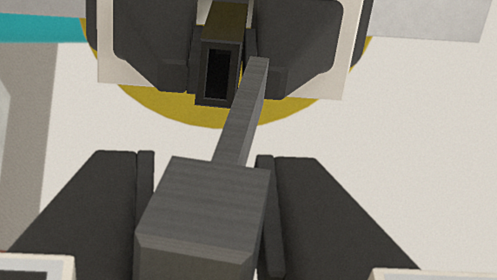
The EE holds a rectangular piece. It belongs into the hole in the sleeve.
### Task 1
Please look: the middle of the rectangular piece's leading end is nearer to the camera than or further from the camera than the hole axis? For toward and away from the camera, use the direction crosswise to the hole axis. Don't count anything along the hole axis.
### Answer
nearer
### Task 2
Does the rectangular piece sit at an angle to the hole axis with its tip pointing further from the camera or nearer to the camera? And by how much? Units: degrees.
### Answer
1 degree nearer
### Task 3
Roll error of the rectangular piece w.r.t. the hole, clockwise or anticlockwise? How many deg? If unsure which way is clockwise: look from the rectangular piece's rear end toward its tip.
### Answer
0 degrees
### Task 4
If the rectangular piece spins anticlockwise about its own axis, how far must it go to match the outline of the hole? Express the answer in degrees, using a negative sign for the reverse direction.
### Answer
0
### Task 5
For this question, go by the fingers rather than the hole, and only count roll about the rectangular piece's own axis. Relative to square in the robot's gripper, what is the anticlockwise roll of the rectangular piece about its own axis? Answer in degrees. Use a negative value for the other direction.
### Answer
-1
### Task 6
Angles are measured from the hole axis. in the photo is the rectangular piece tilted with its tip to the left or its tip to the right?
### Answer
right
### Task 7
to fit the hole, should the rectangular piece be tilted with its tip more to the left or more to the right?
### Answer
left
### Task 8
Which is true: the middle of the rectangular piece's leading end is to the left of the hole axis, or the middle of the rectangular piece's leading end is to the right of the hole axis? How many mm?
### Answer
7 mm right
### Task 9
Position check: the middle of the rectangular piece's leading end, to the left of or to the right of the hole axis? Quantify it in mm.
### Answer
7 mm right
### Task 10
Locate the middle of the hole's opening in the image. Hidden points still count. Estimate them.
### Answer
(217, 75)
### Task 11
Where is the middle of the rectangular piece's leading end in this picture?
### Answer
(257, 79)
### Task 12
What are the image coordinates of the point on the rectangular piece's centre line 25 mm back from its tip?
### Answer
(239, 135)
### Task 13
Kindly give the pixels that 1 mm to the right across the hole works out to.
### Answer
5.3
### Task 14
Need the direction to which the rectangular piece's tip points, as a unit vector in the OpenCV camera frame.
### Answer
[0.27, -0.47, 0.84]
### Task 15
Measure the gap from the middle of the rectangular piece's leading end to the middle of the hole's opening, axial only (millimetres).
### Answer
3
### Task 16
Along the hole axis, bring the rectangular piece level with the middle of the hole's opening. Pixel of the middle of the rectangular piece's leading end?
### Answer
(257, 73)
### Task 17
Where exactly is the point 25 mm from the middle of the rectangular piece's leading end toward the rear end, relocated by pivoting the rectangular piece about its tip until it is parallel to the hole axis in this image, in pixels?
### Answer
(252, 133)
